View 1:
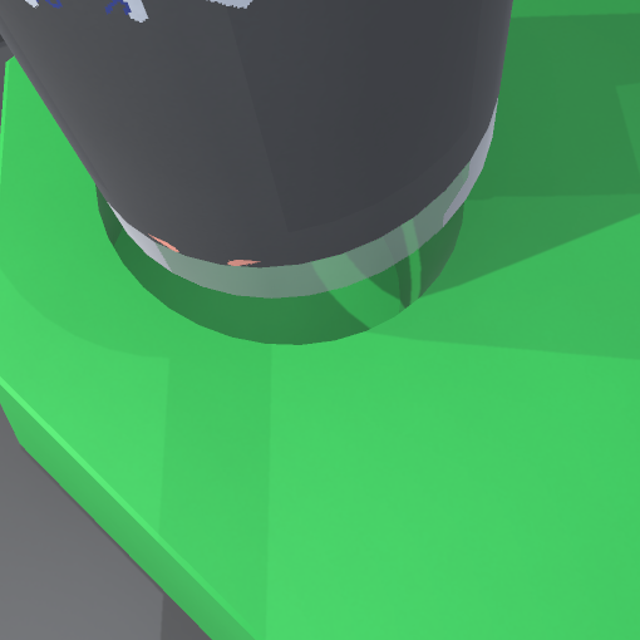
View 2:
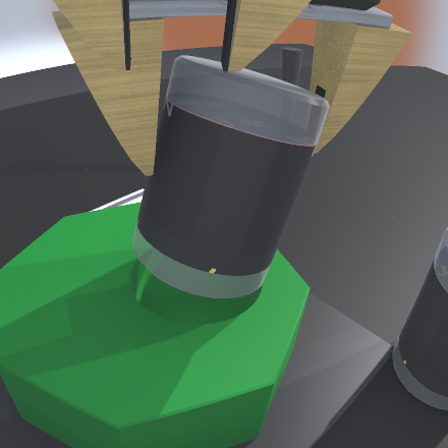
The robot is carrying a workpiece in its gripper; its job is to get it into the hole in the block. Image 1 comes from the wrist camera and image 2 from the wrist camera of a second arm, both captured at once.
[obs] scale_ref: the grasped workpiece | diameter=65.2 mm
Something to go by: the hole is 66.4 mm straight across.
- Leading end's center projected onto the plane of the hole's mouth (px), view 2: [198, 278]
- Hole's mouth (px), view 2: [196, 276]
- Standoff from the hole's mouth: 12.3 mm
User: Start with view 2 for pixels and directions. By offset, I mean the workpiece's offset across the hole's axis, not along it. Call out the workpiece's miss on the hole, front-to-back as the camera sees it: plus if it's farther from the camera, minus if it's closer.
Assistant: -1.7 mm
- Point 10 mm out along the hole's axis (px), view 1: [287, 142]
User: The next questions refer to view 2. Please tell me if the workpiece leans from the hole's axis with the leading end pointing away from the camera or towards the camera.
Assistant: Towards
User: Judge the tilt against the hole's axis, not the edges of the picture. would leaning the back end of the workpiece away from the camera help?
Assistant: no
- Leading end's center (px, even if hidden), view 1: [287, 124]
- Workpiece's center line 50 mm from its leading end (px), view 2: [229, 161]
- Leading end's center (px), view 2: [198, 258]
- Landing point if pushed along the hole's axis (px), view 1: [277, 166]
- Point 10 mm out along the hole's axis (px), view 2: [196, 260]
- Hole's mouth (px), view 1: [279, 175]
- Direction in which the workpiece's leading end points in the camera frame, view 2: [-0.21, 0.82, 0.52]
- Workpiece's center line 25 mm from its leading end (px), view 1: [264, 25]
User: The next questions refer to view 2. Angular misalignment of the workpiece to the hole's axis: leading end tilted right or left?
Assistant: Left
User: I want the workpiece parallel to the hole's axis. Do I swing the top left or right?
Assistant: Left
